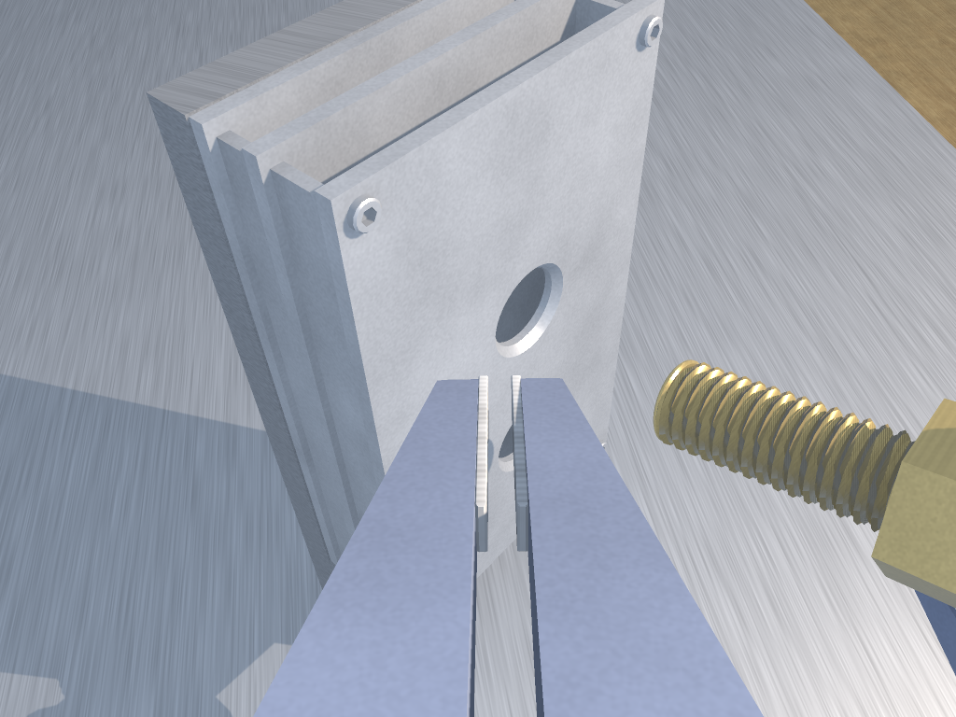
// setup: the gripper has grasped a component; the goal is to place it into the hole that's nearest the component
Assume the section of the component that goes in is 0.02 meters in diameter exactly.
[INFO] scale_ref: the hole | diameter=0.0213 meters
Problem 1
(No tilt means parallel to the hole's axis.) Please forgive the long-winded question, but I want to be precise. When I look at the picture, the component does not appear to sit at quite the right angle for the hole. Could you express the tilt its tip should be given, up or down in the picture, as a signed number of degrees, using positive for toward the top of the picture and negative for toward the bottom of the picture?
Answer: +9°
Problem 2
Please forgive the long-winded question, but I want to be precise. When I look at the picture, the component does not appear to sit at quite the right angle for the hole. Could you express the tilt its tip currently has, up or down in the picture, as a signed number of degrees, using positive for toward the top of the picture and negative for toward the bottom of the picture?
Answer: -9°
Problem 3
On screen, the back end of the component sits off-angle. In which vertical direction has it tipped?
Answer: Up
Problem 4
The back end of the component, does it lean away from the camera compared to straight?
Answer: No
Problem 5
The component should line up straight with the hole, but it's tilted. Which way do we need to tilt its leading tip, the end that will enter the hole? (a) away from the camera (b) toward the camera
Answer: b
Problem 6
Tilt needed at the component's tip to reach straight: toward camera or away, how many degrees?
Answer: Toward, 10°
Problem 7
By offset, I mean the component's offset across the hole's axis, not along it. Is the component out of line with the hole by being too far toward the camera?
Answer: No
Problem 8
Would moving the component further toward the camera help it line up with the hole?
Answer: Yes
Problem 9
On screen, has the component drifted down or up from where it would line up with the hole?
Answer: Down
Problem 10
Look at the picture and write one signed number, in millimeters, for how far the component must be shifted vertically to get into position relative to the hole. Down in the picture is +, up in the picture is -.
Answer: -0.7 mm
